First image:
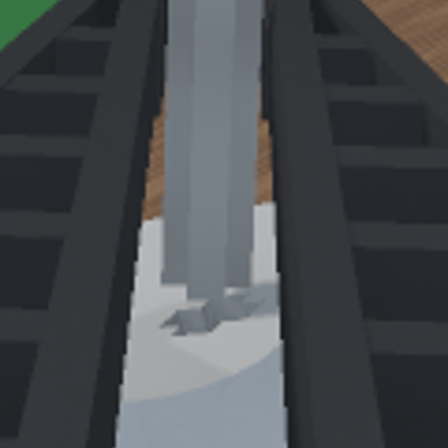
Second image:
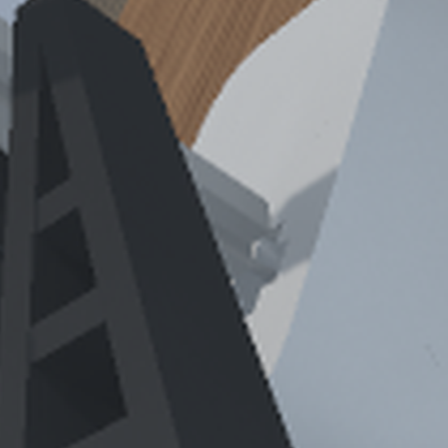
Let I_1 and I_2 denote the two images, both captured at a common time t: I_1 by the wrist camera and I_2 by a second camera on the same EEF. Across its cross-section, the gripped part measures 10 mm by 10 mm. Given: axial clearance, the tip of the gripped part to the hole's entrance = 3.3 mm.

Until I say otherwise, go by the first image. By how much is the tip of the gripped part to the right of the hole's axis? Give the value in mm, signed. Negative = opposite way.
0.4
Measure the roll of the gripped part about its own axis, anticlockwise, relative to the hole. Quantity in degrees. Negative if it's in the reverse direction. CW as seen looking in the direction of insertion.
23
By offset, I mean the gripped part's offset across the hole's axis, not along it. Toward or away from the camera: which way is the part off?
Away from the camera
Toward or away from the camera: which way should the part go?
Toward the camera
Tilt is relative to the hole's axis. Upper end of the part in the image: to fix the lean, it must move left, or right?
left
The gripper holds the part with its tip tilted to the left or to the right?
The tip is tilted to the left.
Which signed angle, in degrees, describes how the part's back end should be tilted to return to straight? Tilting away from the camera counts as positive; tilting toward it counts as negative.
+14°
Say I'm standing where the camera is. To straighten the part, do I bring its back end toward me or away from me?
Away
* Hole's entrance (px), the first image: (211, 314)
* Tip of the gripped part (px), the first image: (206, 277)
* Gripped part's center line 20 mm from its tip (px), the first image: (211, 110)
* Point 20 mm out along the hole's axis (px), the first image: (168, 138)
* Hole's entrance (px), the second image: (257, 273)
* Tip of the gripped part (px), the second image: (234, 238)
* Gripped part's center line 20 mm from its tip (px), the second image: (102, 152)
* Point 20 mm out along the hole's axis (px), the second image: (94, 187)
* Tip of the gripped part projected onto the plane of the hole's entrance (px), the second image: (260, 252)
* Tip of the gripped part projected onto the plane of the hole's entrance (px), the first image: (213, 305)
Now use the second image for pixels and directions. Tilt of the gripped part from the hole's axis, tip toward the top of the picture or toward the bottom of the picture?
Down
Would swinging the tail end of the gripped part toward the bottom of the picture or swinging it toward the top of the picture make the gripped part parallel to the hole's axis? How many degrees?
4° down
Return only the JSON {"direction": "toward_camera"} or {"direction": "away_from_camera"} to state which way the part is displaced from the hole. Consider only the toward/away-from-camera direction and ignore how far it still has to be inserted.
{"direction": "away_from_camera"}
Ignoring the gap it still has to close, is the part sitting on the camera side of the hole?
No
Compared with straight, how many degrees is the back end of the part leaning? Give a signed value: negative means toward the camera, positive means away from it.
-20°
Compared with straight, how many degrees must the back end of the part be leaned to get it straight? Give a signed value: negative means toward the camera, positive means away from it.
+20°
